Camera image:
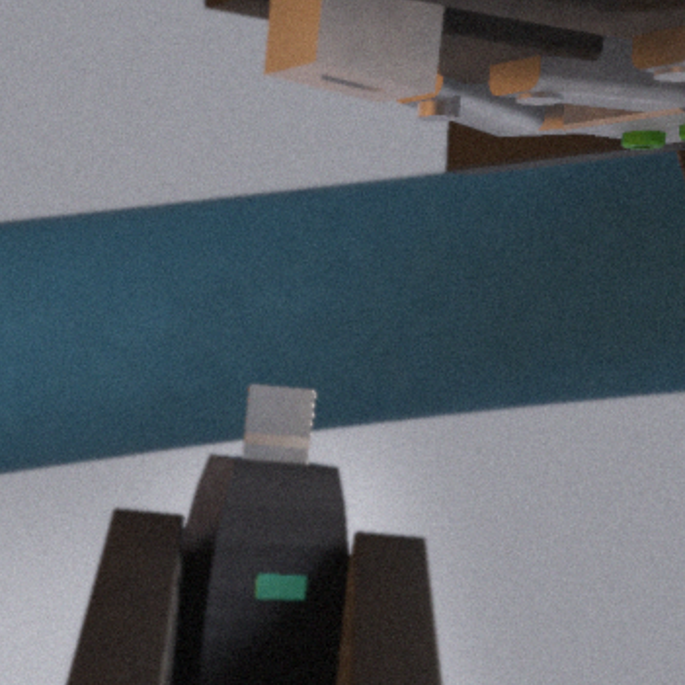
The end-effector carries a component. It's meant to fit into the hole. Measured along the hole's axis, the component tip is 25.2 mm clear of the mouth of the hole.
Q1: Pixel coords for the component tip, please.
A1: (280, 387)

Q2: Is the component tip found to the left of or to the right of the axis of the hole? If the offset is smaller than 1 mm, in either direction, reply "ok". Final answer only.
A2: left

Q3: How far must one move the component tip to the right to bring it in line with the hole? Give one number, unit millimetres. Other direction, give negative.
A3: +3

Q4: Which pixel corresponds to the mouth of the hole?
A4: (349, 83)

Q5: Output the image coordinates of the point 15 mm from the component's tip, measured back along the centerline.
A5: (262, 571)

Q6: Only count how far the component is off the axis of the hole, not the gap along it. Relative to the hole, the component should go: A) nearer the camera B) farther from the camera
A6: B

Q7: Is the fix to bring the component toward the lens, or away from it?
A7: Away from the lens, 6 mm.

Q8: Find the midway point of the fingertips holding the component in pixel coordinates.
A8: (262, 583)

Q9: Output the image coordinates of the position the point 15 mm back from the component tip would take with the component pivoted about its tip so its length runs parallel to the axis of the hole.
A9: (262, 571)

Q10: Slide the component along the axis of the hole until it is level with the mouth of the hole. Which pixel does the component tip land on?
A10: (312, 62)
